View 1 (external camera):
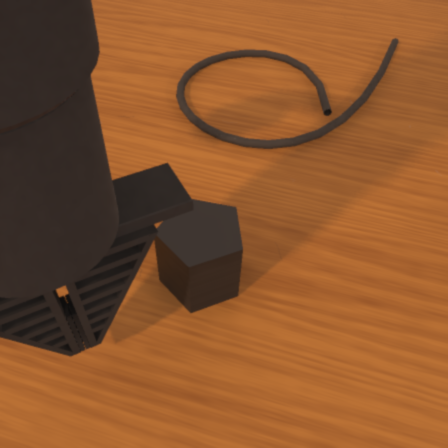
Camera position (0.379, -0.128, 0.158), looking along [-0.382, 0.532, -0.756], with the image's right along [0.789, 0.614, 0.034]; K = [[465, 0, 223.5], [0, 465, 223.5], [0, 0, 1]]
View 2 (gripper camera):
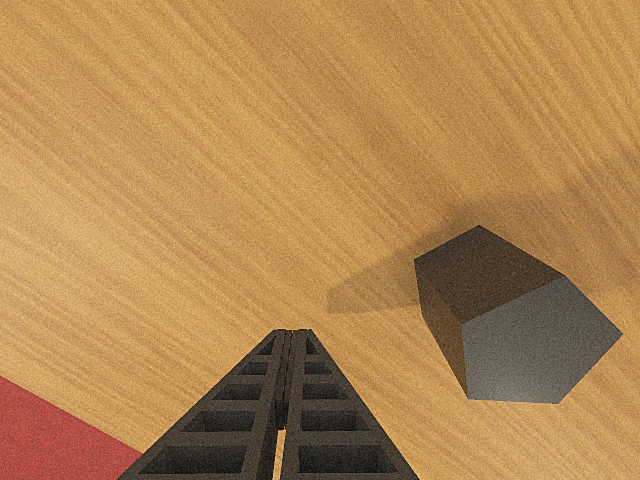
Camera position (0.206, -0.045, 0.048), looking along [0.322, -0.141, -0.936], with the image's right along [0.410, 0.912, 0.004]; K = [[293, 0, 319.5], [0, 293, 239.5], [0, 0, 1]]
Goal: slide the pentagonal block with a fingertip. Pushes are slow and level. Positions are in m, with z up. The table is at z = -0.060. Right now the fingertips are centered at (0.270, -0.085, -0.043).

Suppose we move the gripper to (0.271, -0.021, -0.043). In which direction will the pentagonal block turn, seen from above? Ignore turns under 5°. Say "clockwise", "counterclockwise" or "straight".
clockwise

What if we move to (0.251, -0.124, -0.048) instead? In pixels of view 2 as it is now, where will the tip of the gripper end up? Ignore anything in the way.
(182, 328)

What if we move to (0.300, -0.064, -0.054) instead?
(366, 358)

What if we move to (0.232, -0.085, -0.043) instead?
(242, 257)

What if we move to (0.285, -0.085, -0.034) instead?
(308, 386)
